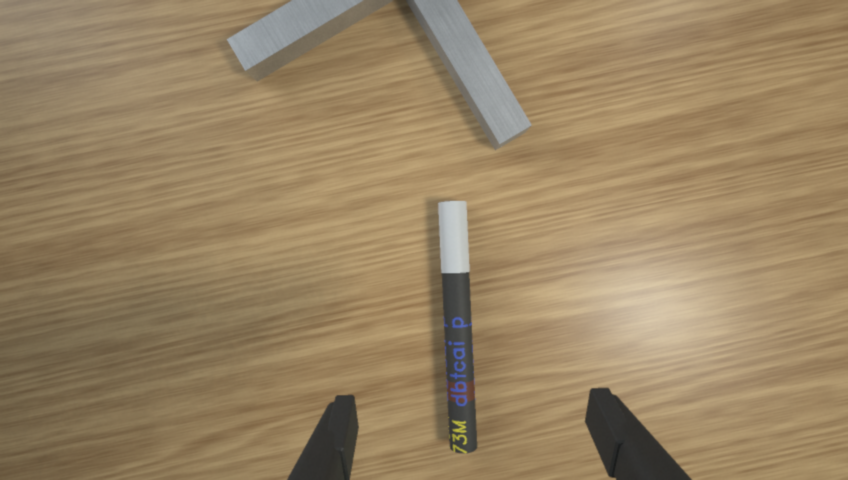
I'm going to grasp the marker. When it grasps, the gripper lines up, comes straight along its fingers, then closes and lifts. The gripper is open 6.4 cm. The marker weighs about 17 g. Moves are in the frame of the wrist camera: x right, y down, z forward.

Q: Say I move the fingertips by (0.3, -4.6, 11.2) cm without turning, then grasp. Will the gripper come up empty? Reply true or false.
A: true
